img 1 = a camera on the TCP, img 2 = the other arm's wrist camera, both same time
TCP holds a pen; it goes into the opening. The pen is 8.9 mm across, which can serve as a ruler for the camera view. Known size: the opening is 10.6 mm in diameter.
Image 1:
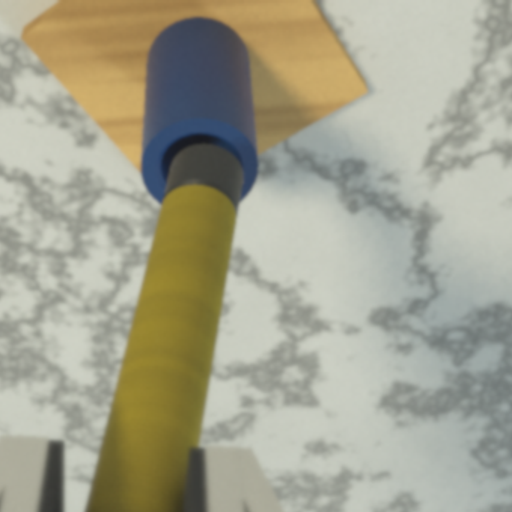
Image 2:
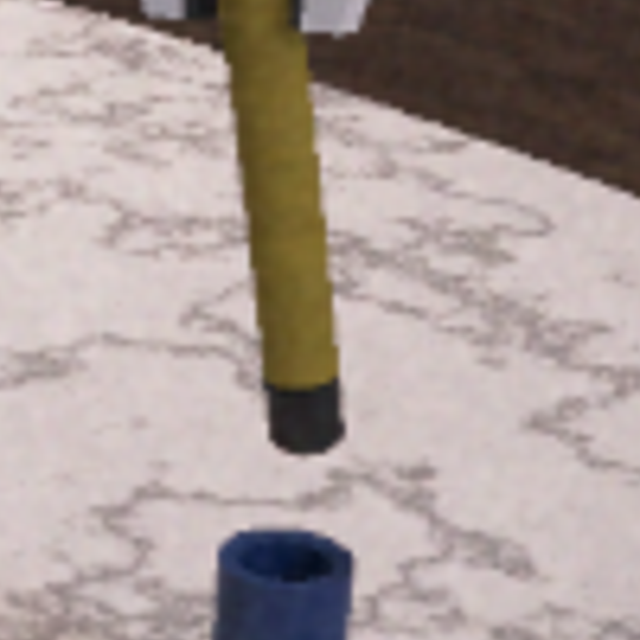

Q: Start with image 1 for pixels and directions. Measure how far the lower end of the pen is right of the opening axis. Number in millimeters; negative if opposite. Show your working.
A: Leading end at [207, 170], opening at [199, 169]
Gap along the axis ≈ 10.9 mm
Pushed straight in, it lands at [206, 120]
Its miss has a component of 8.2 px right
Scale that way ≈ 7.57 px/mm
Offset = 8.2 / 7.57 = 1.1 mm
So: 1.1
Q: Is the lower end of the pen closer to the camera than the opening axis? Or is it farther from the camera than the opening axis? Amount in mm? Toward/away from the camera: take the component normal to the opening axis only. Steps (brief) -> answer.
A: Image 1: leading end at [207, 170], opening at [199, 169]
Image 2: leading end at [307, 444], opening at [286, 557]
Let g be the gap along the axis, d the offset away from image 1's camera, and s the offset to the right in image 1
s ≈ 1.1 mm
In image 1 it looks 0.1 mm out along the axis: 0.58 g + 0.82 d - 0.01 s = 0.1
In image 2 it looks 13.1 mm out along the axis: 0.9 g - 0.44 d - 0.03 s = 13.1
Solving: g = 10.9 mm, d = -7.6 mm
So: 7.6 mm closer
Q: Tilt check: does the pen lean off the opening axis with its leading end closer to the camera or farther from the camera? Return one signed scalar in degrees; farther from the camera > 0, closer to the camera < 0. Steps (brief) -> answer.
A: If it were straight, the pen would be seen about 35° from end-on
It's seen about 37° from end-on
Its back end leans 37 - 35 = 2° farther from the camera, so its leading end points closer to the camera
So: -2
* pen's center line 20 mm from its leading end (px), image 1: [184, 282]
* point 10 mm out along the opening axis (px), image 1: [200, 215]
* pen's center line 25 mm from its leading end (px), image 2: [287, 236]
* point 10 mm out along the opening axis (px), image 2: [291, 477]
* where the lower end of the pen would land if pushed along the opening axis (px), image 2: [301, 530]
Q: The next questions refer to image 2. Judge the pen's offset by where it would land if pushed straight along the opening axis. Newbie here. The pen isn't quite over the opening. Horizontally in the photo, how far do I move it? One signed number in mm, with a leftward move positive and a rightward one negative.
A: +1.6 mm
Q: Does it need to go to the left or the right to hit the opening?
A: left
